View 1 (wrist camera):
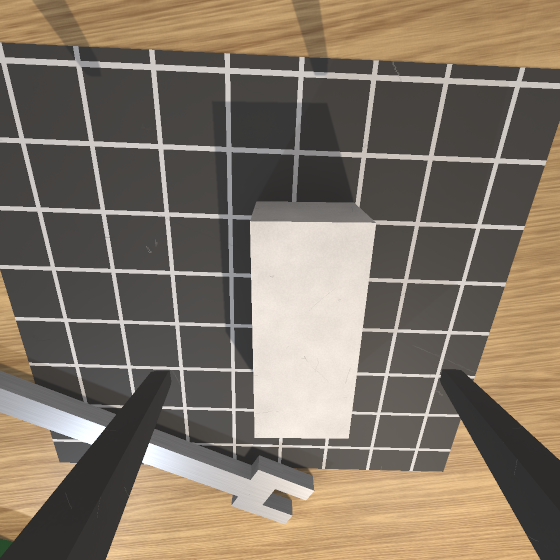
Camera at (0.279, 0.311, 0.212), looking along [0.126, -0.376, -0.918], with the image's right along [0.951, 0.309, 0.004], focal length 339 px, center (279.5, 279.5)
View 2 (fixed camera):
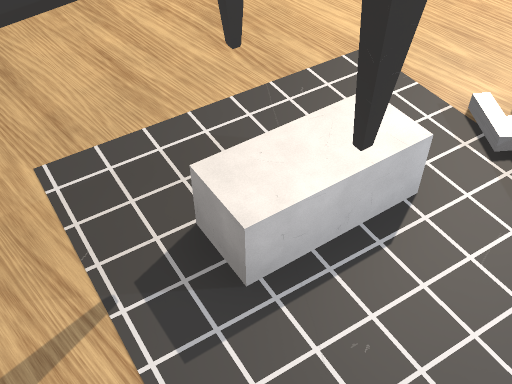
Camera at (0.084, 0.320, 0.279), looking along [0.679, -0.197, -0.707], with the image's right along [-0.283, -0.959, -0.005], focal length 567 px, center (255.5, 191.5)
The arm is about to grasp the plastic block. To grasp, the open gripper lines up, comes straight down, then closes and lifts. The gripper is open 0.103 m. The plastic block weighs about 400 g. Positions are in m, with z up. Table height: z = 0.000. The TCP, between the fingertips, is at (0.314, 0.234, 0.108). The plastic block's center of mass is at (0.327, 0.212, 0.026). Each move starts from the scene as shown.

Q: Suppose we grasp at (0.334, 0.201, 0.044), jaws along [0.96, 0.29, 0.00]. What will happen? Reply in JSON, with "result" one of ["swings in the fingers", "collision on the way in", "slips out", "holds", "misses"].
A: {"result": "holds"}

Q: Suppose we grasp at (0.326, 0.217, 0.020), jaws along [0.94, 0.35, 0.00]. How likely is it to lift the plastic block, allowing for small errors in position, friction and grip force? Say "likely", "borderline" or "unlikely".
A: likely

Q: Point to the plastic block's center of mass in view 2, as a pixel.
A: (312, 180)

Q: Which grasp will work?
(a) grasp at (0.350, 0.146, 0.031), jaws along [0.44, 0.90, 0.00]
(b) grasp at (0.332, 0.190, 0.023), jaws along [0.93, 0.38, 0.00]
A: (b)

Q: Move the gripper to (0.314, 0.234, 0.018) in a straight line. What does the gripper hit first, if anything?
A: Nothing

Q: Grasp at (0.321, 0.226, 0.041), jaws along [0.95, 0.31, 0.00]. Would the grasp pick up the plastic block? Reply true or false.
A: true

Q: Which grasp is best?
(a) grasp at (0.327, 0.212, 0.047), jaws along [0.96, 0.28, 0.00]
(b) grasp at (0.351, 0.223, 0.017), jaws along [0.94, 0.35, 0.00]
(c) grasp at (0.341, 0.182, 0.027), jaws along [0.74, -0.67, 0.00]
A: (a)
